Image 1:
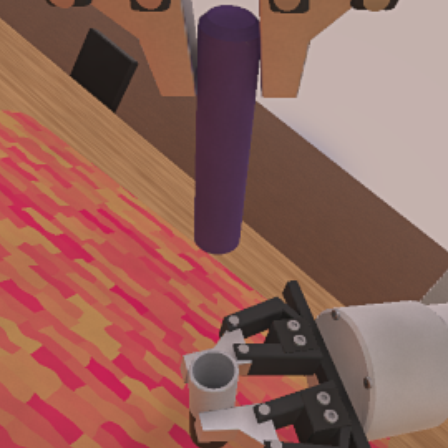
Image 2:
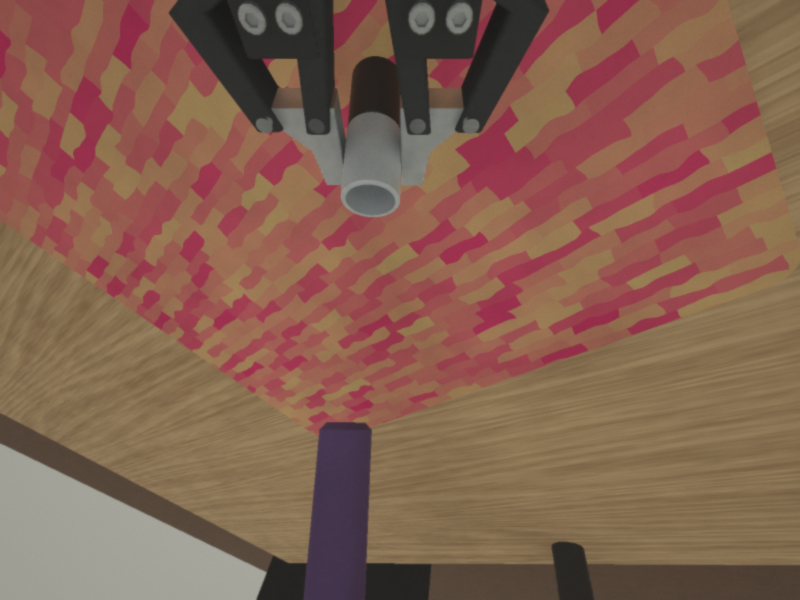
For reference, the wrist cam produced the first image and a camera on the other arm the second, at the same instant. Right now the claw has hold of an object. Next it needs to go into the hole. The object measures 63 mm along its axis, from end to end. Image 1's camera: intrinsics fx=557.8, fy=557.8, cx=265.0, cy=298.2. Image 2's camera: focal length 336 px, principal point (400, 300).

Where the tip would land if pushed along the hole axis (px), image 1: (211, 363)
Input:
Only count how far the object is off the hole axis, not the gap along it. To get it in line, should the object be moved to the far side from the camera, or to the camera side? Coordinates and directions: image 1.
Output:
To the camera side, 2.7 mm.
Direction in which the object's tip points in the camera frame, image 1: [-0.11, 0.61, 0.78]
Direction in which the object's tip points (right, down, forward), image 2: [0.01, -0.94, 0.35]
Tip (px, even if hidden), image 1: (216, 241)
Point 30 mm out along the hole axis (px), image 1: (216, 323)
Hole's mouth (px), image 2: (370, 200)
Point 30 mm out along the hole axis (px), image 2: (365, 289)
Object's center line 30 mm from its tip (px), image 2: (336, 568)
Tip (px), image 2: (346, 422)
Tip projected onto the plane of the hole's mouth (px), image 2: (361, 201)
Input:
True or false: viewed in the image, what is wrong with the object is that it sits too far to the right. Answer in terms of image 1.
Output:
False
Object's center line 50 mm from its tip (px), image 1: (227, 79)
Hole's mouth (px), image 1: (213, 370)
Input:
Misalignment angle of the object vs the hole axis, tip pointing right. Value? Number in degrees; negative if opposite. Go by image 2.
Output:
-0.1
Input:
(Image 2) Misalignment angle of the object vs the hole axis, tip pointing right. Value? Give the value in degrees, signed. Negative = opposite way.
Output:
-0.1
